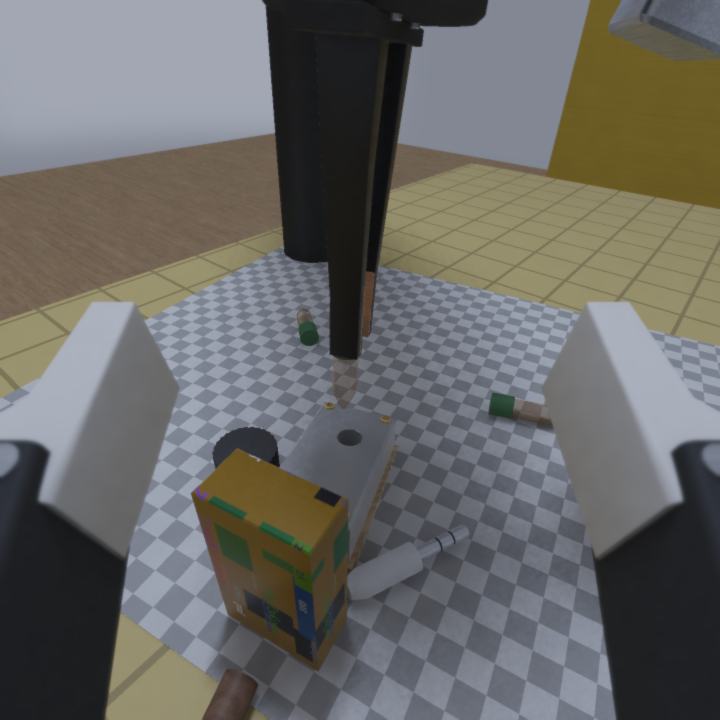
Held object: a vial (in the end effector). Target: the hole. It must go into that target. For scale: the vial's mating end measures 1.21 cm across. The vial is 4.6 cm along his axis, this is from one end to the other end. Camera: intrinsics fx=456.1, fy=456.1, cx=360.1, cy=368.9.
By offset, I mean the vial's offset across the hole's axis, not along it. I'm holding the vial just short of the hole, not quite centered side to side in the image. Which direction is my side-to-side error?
Leftward.
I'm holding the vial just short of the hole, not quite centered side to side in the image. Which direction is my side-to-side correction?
Rightward.
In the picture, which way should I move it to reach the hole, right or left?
right
